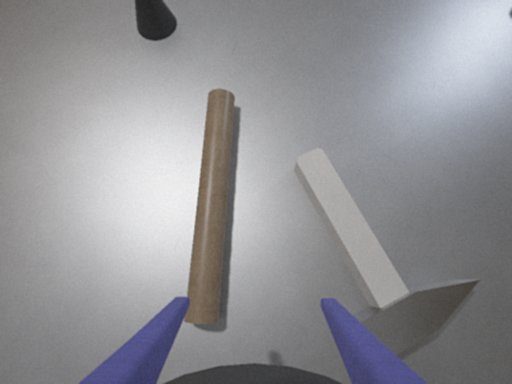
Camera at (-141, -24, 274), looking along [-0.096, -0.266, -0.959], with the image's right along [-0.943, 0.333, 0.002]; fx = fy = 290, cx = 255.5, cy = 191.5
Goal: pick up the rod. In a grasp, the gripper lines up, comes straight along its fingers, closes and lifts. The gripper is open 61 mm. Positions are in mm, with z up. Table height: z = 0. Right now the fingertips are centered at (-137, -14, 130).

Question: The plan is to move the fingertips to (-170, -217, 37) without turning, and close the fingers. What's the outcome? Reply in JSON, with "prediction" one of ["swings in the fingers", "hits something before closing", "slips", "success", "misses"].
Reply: {"prediction": "misses"}
